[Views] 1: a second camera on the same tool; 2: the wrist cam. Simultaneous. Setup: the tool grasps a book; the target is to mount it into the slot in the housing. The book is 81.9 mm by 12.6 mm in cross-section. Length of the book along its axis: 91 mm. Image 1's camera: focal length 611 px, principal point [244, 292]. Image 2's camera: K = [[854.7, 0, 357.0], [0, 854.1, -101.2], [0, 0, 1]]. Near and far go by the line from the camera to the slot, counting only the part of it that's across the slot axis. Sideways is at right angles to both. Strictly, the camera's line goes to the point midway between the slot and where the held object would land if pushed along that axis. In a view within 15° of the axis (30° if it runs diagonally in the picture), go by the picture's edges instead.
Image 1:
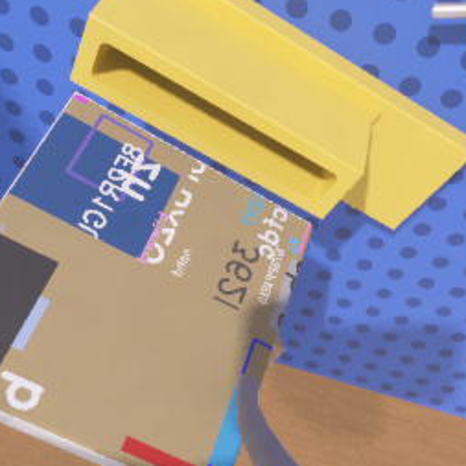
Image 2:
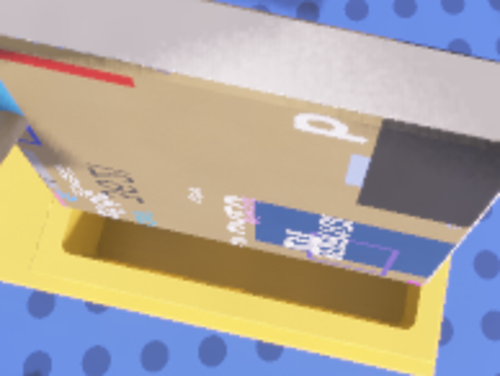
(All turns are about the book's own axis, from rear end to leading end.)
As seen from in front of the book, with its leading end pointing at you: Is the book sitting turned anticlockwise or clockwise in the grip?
Anticlockwise

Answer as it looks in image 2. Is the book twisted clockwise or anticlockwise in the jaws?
Clockwise

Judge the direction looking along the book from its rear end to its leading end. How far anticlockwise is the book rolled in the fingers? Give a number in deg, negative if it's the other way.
-14

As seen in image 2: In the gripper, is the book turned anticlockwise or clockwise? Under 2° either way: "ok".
Clockwise
